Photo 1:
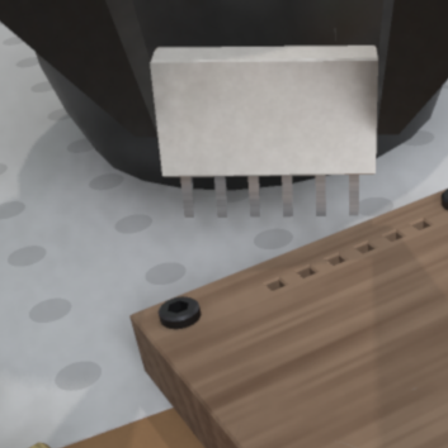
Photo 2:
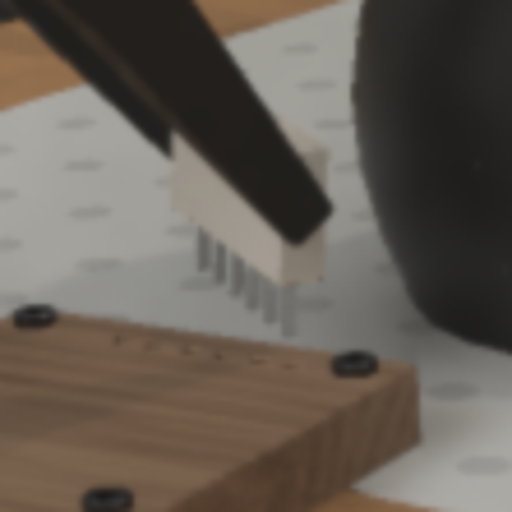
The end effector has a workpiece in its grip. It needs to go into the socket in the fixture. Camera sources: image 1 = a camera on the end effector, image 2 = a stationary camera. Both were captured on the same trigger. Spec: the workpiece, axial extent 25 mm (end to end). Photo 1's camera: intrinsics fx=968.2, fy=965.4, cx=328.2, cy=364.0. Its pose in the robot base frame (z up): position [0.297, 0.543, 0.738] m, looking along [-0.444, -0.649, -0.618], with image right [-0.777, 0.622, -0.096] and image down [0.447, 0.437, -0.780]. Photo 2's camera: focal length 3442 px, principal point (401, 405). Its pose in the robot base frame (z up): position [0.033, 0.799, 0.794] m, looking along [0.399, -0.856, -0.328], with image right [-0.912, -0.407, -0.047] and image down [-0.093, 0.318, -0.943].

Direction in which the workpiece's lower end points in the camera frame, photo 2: [-0.05, 0.92, 0.38]
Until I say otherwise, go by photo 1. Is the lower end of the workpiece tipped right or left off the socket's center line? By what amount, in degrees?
5° left
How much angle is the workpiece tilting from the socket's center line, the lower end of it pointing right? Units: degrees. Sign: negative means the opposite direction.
-5
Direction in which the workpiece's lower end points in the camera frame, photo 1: [0.01, 0.82, 0.58]
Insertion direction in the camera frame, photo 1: [0.10, 0.78, 0.62]
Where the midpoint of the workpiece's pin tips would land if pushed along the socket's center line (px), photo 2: (244, 312)
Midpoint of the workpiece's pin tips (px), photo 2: (243, 301)
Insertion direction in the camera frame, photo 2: [0.05, 0.94, 0.33]
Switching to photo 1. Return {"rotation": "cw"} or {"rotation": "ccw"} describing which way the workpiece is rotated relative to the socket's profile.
{"rotation": "cw"}
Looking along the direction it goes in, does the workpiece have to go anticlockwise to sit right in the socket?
Yes
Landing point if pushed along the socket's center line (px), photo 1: (273, 222)
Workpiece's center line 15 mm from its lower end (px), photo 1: (267, 122)
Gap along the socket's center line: 1.4 mm
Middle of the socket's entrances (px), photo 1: (350, 252)
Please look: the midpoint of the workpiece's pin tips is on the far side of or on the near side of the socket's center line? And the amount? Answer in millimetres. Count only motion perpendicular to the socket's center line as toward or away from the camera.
11.7 mm to the far side
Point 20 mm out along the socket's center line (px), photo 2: (194, 195)
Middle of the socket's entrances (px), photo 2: (205, 352)
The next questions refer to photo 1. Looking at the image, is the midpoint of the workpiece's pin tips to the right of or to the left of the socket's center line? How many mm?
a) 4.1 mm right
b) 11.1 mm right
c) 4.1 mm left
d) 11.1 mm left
d
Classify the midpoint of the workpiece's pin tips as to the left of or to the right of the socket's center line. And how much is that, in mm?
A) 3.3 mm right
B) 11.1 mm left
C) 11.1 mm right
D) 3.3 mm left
B
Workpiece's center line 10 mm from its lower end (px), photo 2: (245, 227)
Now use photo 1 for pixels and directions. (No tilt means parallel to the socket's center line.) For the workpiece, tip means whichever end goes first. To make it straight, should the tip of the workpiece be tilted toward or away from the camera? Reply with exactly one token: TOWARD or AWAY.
AWAY
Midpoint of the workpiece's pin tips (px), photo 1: (271, 214)
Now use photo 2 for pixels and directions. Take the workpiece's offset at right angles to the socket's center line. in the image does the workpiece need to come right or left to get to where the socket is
left
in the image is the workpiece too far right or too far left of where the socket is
too far right
